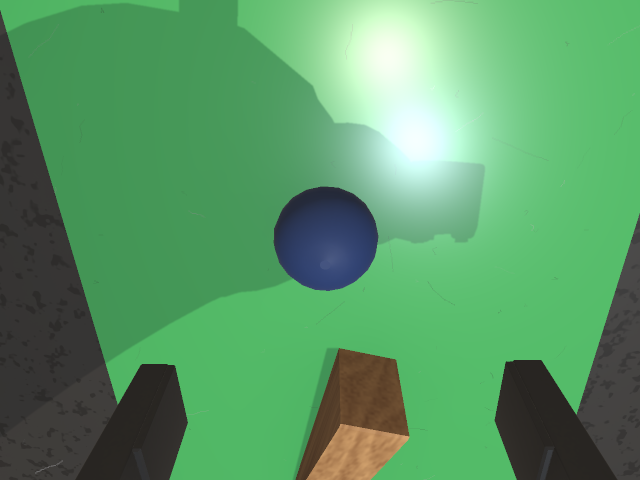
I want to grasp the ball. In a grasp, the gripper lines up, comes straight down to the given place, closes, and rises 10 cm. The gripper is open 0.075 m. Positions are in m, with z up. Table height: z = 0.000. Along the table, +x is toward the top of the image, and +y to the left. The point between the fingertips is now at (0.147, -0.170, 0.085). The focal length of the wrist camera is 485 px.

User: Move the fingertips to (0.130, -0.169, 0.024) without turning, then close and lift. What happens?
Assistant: It slips out as the fingers close.

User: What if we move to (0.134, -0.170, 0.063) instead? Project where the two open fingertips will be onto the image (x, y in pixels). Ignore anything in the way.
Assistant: (208, 371) and (468, 368)

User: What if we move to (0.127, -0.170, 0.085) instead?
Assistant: (192, 452) and (485, 451)

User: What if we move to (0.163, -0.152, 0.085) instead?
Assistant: (93, 342) and (428, 338)

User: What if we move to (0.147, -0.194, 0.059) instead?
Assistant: (289, 325) and (555, 322)
